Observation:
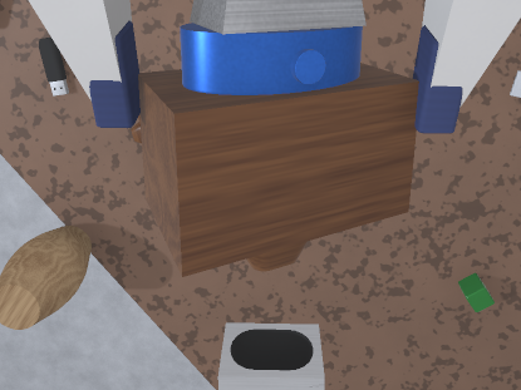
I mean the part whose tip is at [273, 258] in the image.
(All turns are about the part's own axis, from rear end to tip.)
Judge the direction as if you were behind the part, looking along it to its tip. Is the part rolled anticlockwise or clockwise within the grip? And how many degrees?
26.9 deg anticlockwise

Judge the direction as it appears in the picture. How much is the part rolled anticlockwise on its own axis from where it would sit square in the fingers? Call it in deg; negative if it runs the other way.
26.9

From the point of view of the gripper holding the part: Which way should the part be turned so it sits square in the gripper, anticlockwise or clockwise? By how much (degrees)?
26.9 deg clockwise

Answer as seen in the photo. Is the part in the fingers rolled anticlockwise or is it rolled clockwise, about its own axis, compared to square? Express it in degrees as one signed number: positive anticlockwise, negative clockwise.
26.9

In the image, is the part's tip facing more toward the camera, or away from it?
away
